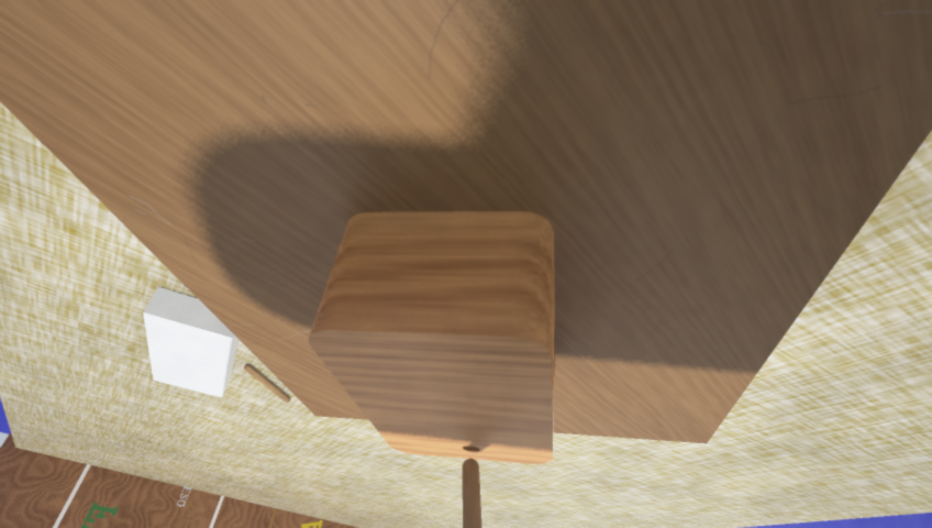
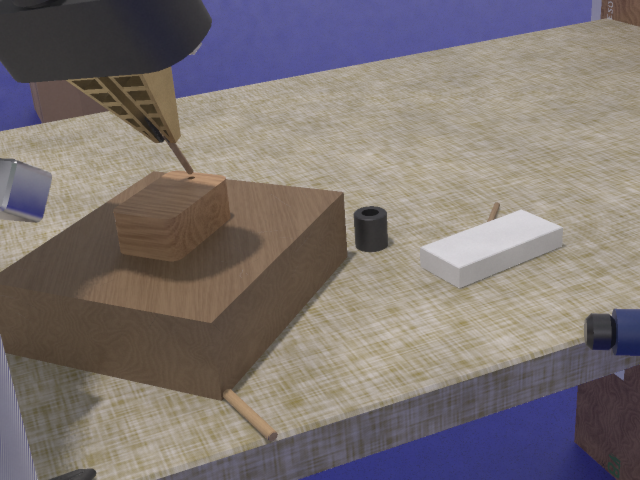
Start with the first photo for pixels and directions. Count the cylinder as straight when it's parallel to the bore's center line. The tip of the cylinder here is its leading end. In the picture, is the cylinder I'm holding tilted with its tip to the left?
Yes
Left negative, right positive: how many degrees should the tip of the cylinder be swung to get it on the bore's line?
7°
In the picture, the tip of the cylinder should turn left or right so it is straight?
right
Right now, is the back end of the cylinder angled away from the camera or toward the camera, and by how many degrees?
Toward the camera, 25 degrees
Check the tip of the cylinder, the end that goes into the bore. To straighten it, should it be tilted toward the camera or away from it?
Toward the camera
